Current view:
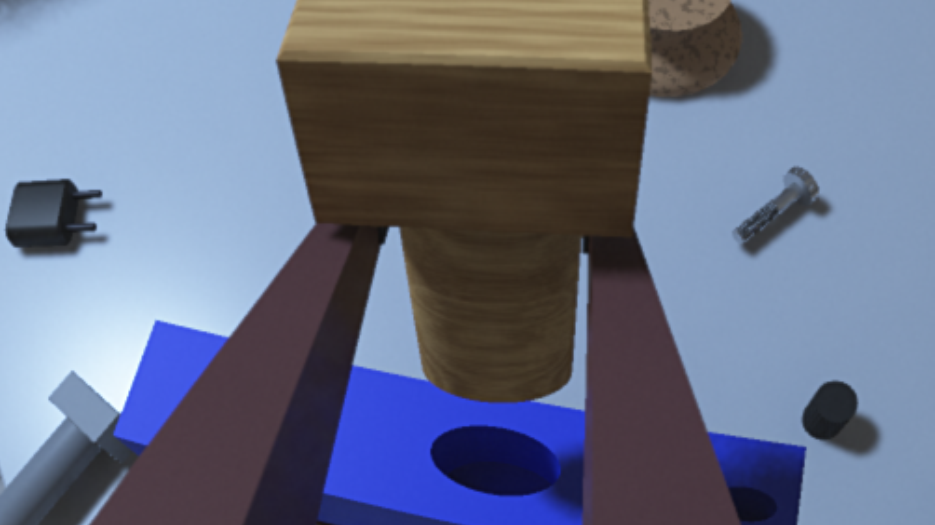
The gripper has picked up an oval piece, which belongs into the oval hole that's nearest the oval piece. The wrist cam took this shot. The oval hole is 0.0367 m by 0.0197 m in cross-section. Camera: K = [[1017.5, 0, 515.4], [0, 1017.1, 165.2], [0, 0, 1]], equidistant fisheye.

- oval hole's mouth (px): [495, 460]
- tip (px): [496, 368]
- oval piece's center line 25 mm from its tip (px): [493, 310]
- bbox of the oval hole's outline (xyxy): [430, 425, 560, 496]
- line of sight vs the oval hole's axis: 16°
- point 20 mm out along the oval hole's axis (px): [490, 440]
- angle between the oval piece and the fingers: 74°
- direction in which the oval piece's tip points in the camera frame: [0.01, 0.67, 0.74]
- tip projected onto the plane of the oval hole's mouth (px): [505, 424]
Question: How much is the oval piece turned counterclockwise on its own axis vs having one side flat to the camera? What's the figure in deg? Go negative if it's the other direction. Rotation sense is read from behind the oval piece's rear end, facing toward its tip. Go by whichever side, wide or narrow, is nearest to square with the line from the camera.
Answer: -7
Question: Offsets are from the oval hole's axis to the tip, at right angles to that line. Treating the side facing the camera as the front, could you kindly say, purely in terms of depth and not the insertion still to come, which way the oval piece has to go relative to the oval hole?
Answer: Toward the front
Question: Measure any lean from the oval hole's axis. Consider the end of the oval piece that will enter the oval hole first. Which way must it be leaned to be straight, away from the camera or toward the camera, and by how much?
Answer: Away from the camera, 10°
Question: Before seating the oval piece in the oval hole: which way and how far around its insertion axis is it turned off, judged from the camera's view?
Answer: counterclockwise 9°
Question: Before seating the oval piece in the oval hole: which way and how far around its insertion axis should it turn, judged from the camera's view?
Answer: clockwise 9°
